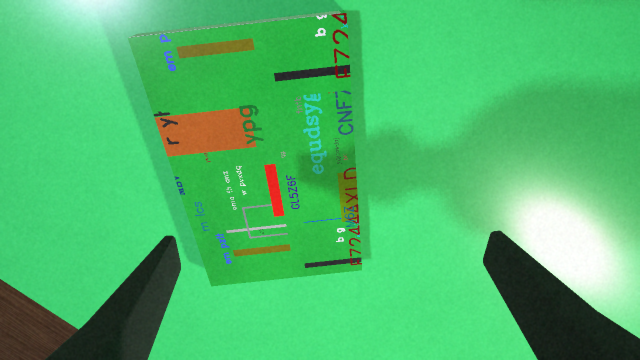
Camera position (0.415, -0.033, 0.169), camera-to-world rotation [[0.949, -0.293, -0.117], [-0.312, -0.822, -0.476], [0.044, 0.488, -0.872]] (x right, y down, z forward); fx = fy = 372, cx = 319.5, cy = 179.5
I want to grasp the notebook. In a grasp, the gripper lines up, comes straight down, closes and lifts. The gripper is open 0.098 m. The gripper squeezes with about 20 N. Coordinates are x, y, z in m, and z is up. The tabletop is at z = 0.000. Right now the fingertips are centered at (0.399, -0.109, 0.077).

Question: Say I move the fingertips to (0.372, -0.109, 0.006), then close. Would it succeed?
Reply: Yes

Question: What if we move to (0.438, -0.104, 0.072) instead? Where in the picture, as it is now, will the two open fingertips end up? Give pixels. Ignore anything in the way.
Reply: (290, 193) and (600, 189)

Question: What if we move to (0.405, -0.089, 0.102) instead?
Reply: (125, 252) and (545, 245)

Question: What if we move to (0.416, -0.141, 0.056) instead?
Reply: (271, 264) and (512, 260)

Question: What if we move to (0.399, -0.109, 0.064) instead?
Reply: (189, 225) and (469, 221)

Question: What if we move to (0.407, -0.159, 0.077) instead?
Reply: (264, 344) and (520, 337)

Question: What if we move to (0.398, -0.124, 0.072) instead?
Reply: (202, 276) and (481, 270)

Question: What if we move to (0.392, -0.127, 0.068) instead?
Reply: (193, 278) and (460, 272)
